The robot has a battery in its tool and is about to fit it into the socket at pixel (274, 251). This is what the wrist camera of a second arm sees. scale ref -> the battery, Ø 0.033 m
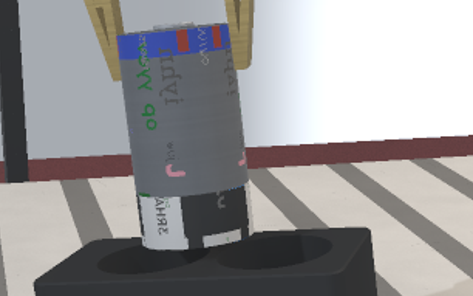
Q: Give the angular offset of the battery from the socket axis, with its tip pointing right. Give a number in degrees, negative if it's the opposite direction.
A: -1.2

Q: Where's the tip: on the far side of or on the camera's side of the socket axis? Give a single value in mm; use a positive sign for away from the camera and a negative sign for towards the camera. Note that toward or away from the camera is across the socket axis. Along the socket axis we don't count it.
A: 14

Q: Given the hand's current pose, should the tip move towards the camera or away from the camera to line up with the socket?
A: towards

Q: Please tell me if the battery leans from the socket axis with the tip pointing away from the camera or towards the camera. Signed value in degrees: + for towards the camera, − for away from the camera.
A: 3.8

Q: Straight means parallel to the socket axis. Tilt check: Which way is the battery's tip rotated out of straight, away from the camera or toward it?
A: The tip is rotated 3.8° toward the camera.

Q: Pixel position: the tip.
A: (198, 238)

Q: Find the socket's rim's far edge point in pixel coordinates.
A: (270, 236)

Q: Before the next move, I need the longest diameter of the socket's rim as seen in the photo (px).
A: 117 px

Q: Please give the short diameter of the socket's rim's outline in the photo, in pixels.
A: 31 px

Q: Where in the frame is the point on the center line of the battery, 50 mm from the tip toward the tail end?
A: (178, 67)

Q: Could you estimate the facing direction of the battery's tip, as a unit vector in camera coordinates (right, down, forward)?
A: [0.10, 0.98, 0.19]

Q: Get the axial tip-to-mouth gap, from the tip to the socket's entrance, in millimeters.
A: 3 mm

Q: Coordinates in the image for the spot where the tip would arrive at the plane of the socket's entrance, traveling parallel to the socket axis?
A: (200, 248)
